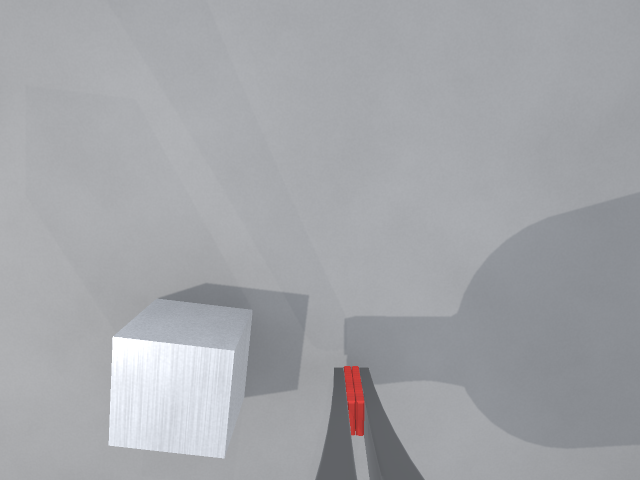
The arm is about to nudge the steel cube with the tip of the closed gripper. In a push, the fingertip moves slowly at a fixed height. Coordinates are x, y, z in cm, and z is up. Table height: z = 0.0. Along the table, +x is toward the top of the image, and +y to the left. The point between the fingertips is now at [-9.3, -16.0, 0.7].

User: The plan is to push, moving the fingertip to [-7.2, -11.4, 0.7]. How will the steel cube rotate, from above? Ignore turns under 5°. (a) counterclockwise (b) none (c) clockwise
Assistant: a

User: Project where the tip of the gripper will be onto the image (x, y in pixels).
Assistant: [213, 324]

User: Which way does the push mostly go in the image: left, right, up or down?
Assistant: left

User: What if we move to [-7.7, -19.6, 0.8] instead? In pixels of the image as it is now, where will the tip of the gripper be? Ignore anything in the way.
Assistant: [459, 341]

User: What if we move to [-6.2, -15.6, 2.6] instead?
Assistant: [340, 316]

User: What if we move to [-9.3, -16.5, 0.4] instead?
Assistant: [363, 377]
